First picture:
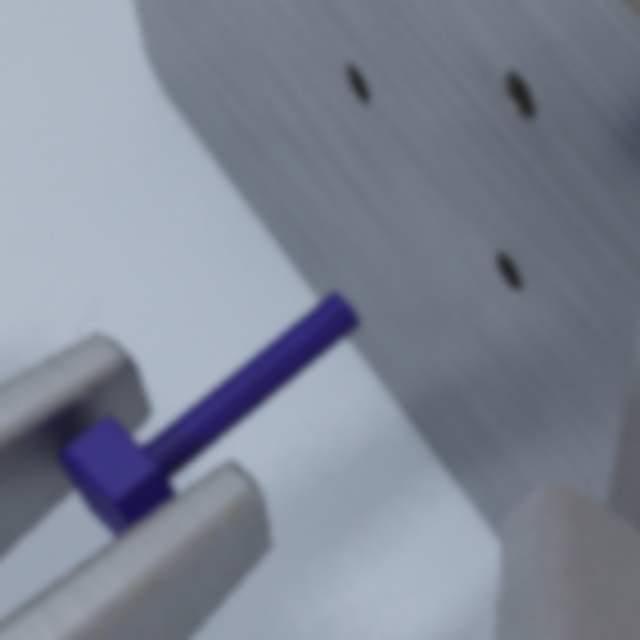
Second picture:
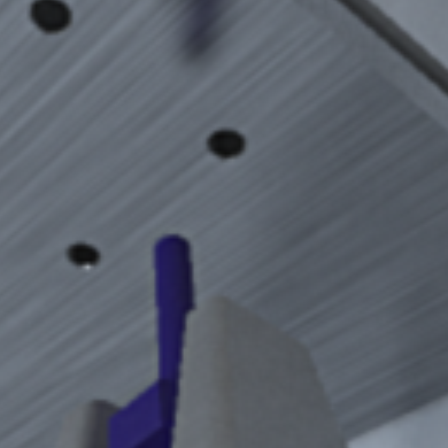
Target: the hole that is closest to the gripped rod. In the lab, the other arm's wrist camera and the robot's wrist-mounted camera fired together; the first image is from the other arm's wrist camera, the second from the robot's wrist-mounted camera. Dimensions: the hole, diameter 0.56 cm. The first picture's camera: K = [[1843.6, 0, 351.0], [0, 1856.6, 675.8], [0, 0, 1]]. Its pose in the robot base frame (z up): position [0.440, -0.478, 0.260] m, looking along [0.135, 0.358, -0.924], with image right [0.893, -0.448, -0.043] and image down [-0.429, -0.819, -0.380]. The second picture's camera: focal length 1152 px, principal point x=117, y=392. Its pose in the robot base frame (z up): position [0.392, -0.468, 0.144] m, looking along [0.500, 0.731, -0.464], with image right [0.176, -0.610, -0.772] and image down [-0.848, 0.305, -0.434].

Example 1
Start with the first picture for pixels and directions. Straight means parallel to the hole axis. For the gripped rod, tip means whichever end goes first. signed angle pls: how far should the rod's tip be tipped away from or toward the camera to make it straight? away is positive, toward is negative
-3°

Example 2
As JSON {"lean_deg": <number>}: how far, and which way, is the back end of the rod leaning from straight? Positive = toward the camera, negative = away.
{"lean_deg": 3}

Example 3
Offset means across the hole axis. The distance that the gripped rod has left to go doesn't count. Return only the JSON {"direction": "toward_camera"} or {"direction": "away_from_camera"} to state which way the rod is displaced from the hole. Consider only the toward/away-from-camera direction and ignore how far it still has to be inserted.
{"direction": "toward_camera"}

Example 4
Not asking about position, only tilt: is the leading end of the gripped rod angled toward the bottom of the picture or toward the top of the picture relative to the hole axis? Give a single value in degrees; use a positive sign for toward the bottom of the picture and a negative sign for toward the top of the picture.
-9

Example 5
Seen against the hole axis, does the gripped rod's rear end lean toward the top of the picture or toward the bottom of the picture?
Down

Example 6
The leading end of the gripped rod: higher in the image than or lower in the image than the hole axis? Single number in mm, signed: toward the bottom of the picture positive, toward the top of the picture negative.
-5.8

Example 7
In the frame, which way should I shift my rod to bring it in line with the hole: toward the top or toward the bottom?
bottom

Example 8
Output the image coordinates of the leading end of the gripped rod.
x=345, y=309

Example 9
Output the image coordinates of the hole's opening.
x=508, y=272

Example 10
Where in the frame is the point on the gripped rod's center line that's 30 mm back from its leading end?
x=153, y=465

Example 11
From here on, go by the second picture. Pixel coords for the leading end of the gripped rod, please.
x=172, y=248

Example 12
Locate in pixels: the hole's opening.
x=226, y=144

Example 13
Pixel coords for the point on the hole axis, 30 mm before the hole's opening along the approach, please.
x=212, y=303

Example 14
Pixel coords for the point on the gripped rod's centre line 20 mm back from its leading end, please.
x=178, y=356

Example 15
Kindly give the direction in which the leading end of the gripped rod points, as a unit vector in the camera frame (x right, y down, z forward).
[-0.01, -0.75, 0.66]

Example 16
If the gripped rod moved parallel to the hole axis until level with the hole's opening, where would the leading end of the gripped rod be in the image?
x=184, y=143

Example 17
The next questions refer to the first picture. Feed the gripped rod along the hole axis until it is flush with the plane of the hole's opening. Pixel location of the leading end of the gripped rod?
x=491, y=226
